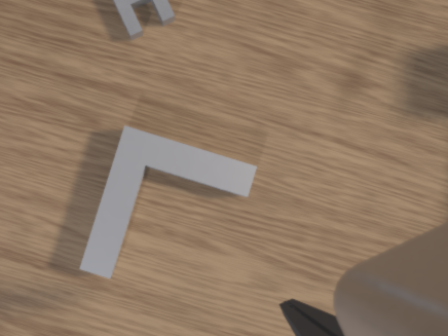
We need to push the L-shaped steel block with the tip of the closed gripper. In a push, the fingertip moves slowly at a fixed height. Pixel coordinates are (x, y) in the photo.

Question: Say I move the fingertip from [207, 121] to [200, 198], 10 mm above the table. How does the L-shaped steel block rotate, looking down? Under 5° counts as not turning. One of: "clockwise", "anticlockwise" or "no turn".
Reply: clockwise

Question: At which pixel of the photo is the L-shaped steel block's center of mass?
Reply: [152, 186]
